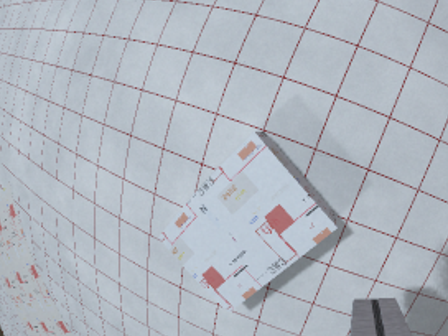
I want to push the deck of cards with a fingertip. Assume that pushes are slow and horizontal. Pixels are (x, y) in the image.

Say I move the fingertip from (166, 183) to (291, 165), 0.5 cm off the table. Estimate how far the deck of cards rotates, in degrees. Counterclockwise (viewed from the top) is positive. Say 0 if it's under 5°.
-27
